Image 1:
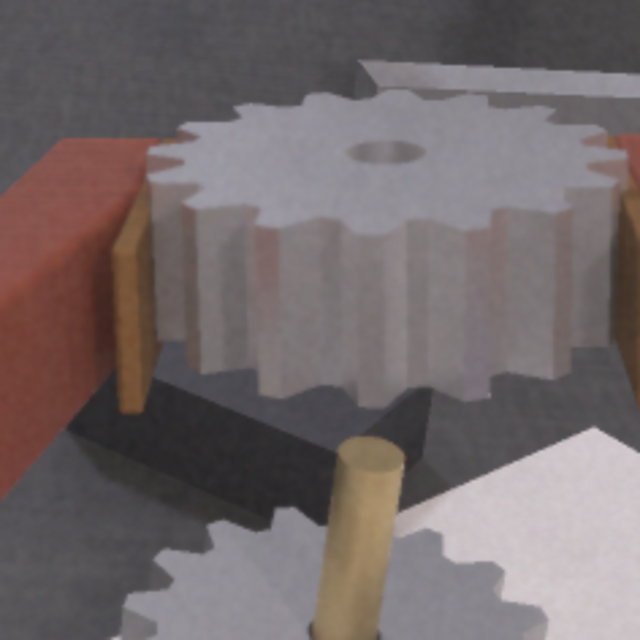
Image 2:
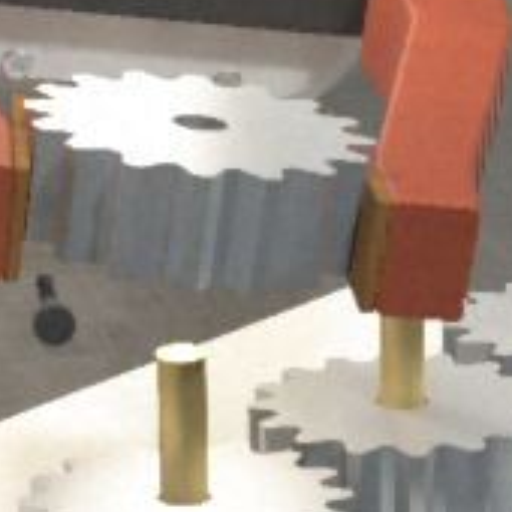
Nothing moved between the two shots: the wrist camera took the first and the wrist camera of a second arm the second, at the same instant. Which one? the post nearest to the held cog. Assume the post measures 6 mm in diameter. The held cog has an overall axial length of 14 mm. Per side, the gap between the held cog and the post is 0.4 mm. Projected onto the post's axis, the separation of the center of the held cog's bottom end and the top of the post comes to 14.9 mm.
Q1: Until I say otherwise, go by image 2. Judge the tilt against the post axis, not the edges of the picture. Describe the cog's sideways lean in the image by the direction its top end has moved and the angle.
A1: Right, 8.4°

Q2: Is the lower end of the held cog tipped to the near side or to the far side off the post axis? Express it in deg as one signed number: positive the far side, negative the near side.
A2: +2.7
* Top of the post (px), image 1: [371, 454]
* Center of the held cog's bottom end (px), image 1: [387, 302]
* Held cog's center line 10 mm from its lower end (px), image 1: [386, 192]
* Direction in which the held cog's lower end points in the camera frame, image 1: [0.01, 0.98, 0.20]
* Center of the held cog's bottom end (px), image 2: [184, 233]
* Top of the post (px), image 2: [181, 352]
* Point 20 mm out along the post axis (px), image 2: [178, 191]
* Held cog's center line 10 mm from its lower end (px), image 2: [195, 152]
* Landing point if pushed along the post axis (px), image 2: [186, 352]
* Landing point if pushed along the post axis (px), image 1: [364, 453]
